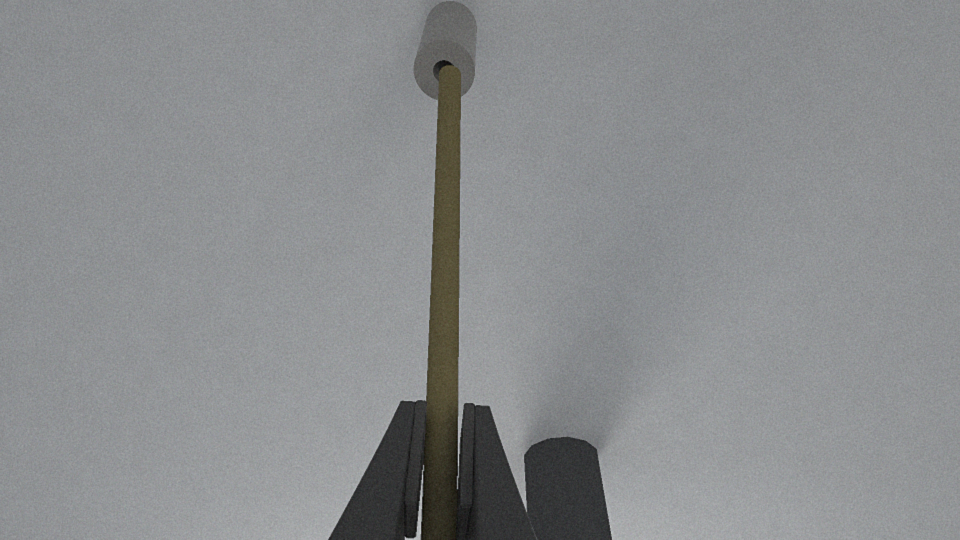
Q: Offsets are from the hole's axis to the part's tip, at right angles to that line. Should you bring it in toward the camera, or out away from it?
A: Out away from it
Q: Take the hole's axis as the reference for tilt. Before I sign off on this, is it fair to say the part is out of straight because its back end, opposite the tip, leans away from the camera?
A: Yes
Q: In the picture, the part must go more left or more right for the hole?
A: More left
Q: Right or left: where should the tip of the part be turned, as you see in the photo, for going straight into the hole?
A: right
